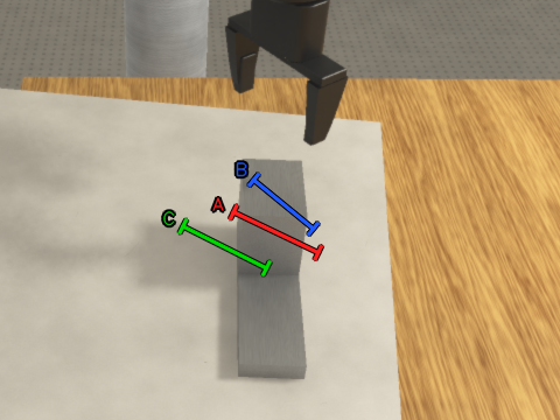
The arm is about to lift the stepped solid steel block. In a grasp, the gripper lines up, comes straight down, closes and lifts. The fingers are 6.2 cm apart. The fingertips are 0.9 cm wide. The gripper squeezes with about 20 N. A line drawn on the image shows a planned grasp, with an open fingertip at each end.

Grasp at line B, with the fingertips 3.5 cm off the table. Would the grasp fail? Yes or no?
Yes
